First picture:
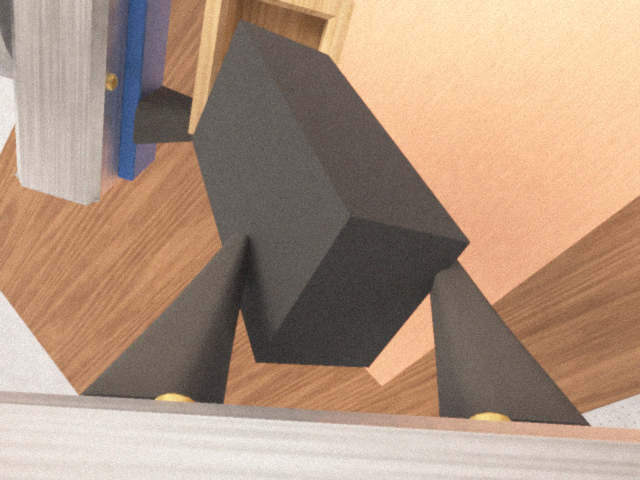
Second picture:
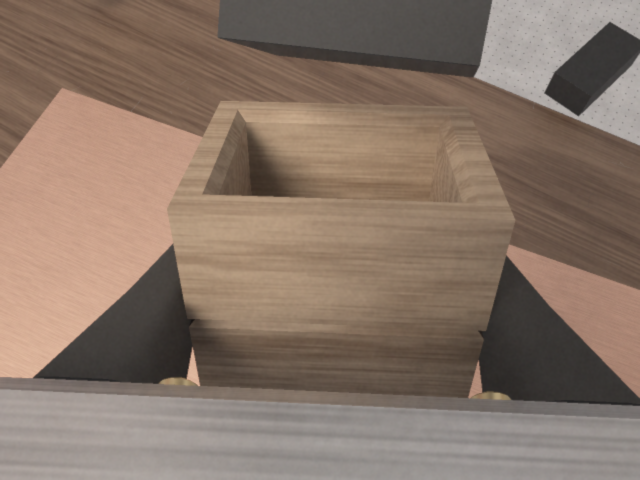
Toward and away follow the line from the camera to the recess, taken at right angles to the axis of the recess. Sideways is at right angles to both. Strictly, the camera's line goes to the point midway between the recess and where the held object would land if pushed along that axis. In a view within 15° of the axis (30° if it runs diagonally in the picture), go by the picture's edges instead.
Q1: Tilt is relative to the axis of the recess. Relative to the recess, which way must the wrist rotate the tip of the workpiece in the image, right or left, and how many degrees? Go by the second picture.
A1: Right, 5 degrees
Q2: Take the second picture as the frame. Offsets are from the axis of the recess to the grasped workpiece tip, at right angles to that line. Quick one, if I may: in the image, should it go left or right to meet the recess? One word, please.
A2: left
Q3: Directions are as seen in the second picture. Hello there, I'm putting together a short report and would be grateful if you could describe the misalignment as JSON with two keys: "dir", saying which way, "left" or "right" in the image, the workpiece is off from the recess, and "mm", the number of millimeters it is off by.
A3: {"dir": "right", "mm": 2.2}
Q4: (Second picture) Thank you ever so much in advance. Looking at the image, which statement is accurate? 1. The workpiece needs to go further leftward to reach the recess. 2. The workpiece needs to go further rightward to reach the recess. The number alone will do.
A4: 1
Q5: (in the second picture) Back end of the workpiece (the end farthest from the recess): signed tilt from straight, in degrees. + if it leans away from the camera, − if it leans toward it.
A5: 21°
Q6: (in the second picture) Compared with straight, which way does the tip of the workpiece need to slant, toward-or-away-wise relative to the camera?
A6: Away from the camera
